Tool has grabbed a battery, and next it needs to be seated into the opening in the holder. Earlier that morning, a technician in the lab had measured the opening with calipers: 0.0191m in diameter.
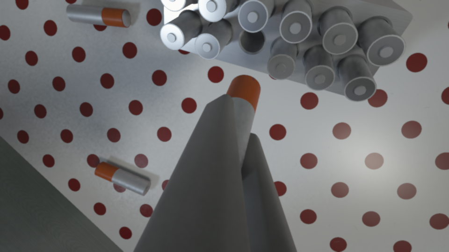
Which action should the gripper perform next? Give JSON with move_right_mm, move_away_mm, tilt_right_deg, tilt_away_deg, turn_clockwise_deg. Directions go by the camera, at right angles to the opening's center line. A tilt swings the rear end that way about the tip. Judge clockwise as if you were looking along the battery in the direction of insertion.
{"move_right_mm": -9.4, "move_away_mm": -4.3, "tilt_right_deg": -2, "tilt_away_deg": -2, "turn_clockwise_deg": 0}

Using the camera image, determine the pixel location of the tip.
(245, 88)

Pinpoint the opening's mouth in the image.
(252, 41)

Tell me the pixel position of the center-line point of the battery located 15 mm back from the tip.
(240, 102)

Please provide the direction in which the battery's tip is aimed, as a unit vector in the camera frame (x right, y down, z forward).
[0.25, -0.65, 0.72]

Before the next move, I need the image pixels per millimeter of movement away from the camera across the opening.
1.3

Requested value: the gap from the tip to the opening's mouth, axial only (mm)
59.9

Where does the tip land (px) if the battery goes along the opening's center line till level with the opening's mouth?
(260, 51)
